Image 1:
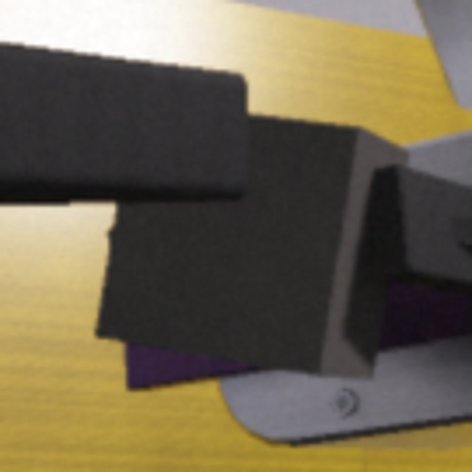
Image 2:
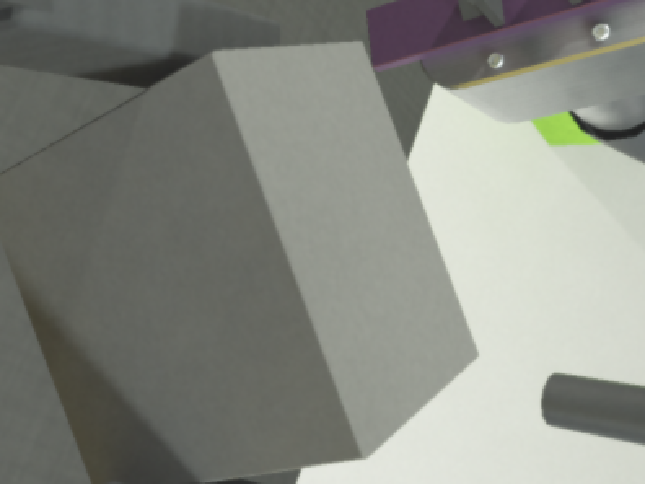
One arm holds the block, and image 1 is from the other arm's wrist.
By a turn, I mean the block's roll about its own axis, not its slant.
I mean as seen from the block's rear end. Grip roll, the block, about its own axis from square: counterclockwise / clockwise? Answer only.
Counterclockwise
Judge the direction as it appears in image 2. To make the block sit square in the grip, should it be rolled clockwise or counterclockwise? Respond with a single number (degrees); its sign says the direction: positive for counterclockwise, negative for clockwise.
-17.0
